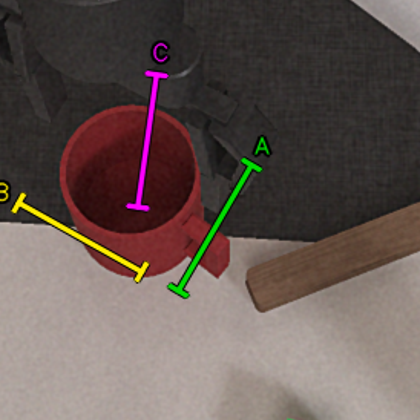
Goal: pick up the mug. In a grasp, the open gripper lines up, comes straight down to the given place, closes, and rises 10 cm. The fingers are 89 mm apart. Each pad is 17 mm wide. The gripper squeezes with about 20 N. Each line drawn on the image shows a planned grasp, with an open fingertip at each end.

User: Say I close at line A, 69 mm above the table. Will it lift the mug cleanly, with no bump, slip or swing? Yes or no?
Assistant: Yes
